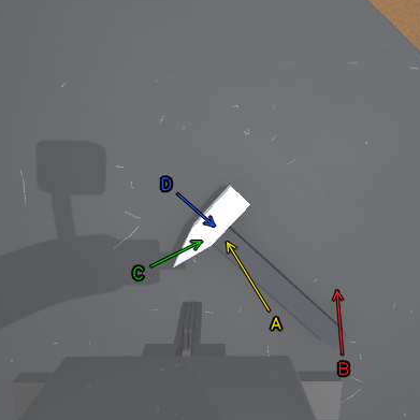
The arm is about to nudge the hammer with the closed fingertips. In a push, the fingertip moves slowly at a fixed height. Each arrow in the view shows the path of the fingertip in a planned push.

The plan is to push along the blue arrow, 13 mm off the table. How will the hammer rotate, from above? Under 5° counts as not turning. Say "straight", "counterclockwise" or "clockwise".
straight
